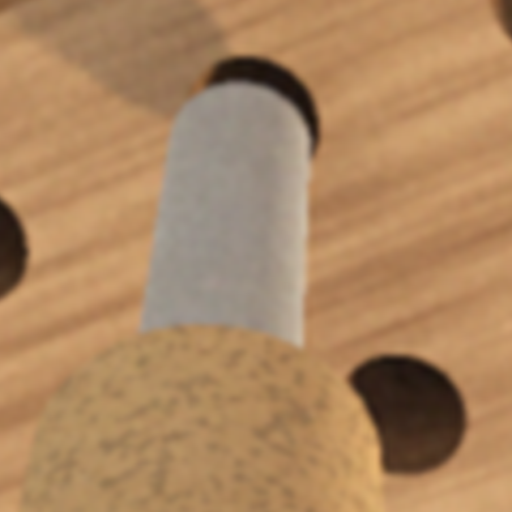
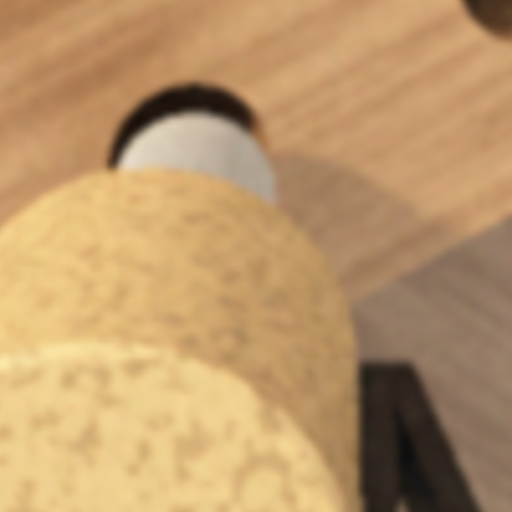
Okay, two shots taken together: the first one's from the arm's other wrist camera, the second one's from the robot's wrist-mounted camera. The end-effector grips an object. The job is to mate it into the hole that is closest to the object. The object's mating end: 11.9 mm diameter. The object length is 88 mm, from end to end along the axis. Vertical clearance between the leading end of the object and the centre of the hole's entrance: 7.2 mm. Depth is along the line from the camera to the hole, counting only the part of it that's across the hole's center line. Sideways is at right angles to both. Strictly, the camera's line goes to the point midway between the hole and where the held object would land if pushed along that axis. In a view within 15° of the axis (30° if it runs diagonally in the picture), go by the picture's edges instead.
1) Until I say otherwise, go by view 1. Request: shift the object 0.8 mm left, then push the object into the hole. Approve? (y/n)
No. Swing the object's back end 12° left and 9° toward the top of the picture, pivoting on its tip. Then make that move, and slide it straight in.
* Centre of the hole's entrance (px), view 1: (251, 123)
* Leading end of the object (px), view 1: (239, 146)
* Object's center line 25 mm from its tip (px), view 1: (225, 292)
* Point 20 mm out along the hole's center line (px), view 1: (189, 194)
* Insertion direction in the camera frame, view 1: [0.11, -0.34, 0.94]
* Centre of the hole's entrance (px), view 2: (189, 159)
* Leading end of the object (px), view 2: (194, 193)
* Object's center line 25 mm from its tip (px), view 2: (175, 270)
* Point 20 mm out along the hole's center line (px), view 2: (235, 253)
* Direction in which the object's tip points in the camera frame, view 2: [-0.11, -0.11, 0.99]
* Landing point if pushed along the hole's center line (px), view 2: (179, 161)
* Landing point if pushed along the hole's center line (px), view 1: (260, 122)
